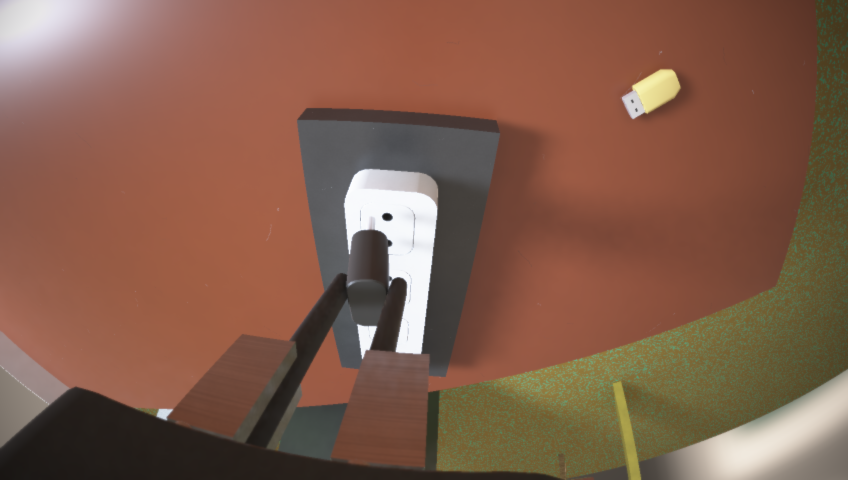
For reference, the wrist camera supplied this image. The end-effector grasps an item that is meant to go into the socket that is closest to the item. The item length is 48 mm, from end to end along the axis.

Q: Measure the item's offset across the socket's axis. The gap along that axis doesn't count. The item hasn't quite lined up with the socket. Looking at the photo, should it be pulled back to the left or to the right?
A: It should be pulled back to the right.
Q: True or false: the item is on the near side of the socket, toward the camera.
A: True
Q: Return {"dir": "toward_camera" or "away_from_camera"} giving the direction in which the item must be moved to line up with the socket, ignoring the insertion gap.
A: {"dir": "away_from_camera"}
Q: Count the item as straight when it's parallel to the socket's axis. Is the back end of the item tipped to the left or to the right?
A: right
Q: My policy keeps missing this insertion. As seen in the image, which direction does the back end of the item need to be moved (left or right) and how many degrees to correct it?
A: Left, 7 degrees
